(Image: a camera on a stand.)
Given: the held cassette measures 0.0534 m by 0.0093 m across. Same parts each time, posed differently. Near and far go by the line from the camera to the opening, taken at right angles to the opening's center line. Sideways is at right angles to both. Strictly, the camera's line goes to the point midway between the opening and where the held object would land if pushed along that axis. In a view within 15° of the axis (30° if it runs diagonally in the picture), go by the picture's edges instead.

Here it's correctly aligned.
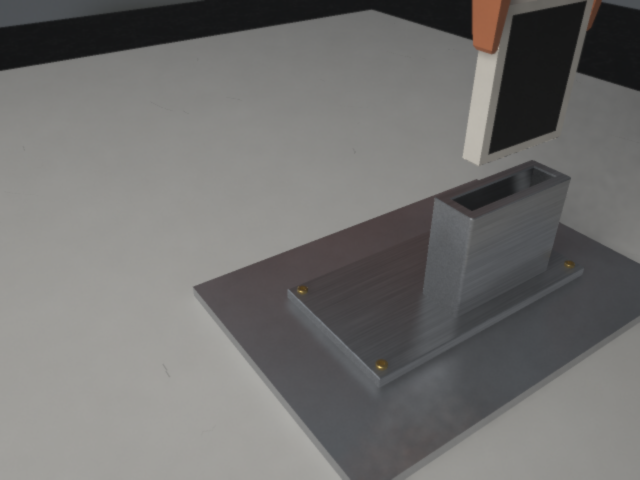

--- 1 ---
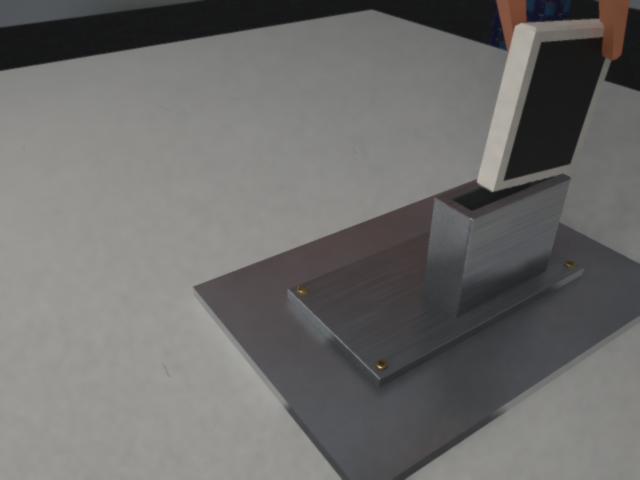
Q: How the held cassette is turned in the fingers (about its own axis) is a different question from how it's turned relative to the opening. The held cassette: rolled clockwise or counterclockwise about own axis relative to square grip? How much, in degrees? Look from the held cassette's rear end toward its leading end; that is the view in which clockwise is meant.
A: Counterclockwise, 31°
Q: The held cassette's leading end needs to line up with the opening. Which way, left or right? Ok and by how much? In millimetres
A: Left, 8 mm
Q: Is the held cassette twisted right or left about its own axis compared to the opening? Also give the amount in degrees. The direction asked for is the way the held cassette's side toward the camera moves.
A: Left, 2°
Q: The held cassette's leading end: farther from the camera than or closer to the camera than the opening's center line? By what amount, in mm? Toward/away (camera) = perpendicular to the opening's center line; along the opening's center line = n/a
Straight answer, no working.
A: Closer, 7 mm
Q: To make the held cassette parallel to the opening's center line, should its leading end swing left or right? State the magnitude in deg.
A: Right, 4°
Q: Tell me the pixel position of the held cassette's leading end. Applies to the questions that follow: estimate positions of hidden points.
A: (526,178)
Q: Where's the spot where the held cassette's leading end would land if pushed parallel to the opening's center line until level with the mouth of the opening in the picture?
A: (522,197)
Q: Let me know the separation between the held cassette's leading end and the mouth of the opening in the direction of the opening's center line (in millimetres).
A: 9 mm

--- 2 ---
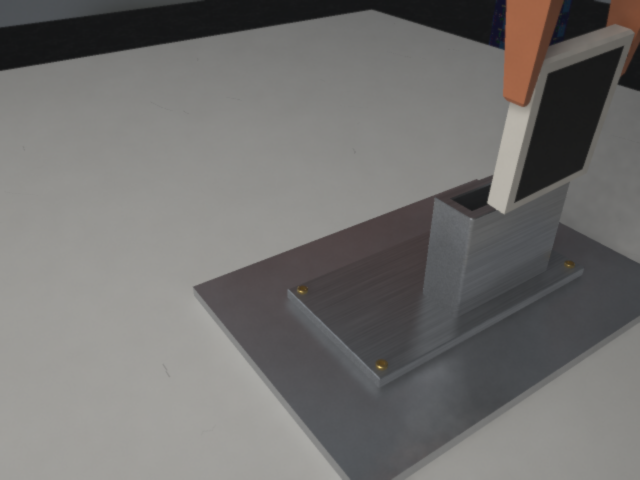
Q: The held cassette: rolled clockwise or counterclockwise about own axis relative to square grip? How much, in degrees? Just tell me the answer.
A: 0°
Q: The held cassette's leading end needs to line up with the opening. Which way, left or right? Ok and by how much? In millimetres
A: Left, 14 mm
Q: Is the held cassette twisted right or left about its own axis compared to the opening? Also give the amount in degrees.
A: 0°
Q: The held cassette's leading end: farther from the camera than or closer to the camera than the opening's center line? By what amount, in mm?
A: Closer, 11 mm
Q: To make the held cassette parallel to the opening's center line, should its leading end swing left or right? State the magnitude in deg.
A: Right, 2°
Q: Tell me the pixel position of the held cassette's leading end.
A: (537,190)
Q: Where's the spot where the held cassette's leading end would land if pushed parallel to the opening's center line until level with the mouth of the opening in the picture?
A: (534,203)
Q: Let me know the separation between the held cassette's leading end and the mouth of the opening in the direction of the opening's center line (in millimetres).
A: 7 mm

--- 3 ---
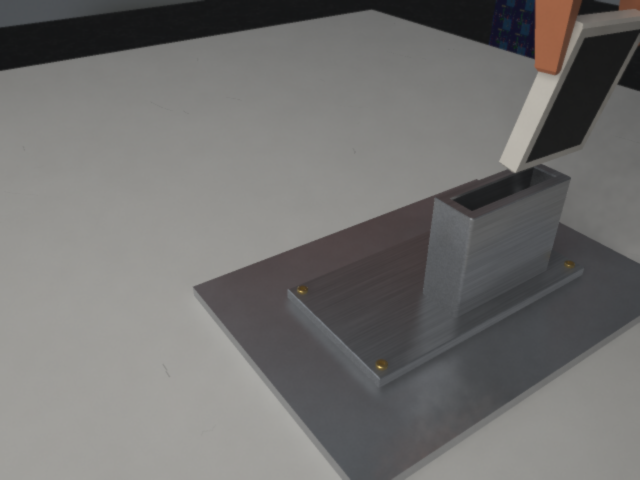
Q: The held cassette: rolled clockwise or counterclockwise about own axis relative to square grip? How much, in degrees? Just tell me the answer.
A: 0°
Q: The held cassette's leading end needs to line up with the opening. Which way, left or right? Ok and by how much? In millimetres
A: Left, 13 mm
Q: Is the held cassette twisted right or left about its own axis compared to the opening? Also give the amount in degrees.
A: Right, 3°
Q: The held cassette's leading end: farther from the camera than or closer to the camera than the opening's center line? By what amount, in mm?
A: Farther, 13 mm
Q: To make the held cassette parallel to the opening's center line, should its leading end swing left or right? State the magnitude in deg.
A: Right, 11°
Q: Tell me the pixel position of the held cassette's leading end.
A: (541,157)
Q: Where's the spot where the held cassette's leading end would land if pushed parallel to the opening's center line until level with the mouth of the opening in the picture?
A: (536,179)
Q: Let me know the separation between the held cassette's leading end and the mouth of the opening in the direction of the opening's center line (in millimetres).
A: 11 mm

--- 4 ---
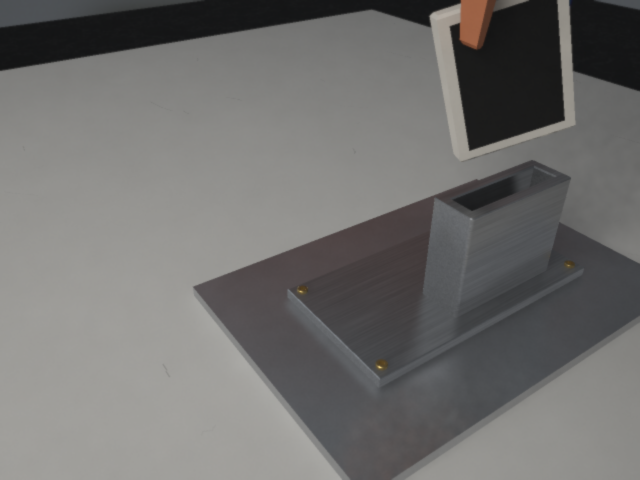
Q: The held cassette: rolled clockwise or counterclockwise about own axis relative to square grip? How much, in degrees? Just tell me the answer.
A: Clockwise, 27°
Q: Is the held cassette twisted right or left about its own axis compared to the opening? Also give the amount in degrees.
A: Left, 26°
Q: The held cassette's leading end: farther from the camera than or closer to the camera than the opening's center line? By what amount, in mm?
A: Farther, 9 mm
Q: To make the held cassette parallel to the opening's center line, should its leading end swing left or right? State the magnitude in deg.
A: Left, 15°
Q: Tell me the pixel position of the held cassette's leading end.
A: (513,142)
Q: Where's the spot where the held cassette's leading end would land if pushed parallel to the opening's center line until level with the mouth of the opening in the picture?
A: (506,178)
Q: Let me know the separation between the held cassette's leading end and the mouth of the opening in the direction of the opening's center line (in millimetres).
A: 18 mm
